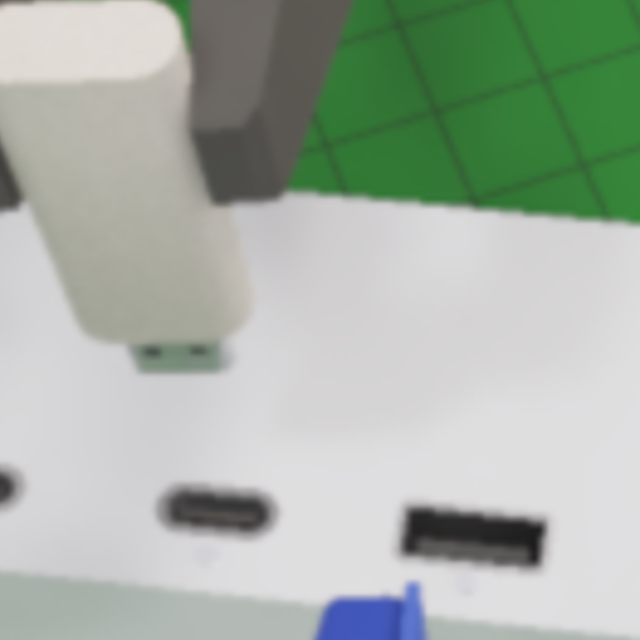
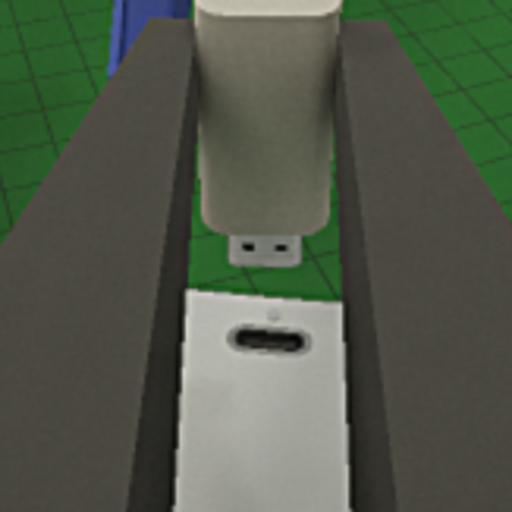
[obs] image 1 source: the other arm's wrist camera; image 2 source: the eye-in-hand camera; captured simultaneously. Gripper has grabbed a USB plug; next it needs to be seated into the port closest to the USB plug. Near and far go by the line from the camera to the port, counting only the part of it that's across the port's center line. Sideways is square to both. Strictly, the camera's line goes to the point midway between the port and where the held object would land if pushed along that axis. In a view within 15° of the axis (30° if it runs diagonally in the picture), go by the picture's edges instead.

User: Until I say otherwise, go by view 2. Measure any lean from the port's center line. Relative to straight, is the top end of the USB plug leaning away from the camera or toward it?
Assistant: It leans 3 degrees toward the camera.
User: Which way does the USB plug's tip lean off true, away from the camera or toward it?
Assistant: Away
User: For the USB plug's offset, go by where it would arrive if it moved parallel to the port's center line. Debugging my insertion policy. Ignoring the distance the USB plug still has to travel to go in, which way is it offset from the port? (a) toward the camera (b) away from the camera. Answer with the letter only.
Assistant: a
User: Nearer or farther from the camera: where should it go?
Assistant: farther
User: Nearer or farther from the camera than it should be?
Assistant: nearer
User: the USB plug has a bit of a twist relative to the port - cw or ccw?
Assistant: ccw
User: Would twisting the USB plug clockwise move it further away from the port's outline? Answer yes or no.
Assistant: No
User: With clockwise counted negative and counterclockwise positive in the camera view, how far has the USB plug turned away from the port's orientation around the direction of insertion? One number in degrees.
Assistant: +8°
